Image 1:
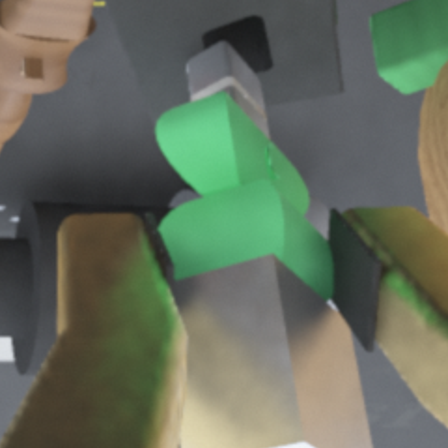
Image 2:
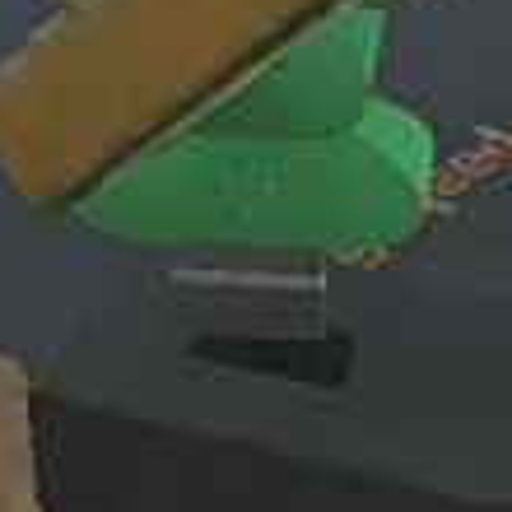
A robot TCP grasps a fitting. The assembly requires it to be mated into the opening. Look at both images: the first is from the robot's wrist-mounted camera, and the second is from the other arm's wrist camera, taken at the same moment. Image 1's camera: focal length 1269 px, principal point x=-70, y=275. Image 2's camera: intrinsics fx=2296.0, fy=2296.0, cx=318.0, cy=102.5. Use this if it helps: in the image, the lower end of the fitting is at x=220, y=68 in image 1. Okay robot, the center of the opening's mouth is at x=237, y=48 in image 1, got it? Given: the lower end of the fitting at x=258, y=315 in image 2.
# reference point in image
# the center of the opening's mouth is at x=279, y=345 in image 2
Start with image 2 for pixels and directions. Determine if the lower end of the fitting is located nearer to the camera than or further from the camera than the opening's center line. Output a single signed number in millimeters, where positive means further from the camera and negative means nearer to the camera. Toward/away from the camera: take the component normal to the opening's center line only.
+3.0
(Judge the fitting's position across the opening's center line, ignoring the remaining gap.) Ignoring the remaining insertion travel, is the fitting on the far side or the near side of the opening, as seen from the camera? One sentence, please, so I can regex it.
It is on the far side.
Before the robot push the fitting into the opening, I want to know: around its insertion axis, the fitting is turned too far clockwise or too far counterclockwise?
Too far counterclockwise
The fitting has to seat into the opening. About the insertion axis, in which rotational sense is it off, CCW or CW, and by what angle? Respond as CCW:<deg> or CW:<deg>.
CCW:14.4
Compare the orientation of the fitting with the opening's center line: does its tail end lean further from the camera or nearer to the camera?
Nearer
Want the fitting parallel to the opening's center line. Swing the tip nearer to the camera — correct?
Yes
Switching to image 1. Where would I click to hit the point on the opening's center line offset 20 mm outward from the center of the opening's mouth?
x=256, y=214
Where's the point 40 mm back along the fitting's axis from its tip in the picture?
x=276, y=413
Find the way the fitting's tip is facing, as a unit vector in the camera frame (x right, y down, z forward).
[-0.05, -0.92, 0.40]
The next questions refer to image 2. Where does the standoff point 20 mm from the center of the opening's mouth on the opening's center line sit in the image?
x=273, y=94
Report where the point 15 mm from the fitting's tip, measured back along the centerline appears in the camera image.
x=248, y=135
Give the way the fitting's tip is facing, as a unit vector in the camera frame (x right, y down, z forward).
[0.03, 0.85, 0.52]
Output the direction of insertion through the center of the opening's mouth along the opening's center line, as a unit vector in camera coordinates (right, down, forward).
[0.01, 0.87, 0.49]
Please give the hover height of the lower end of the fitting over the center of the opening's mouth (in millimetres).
0.5 mm
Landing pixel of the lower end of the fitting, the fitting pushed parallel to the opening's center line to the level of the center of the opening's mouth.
x=258, y=321
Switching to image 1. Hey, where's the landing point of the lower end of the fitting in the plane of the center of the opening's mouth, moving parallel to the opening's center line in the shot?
x=220, y=64
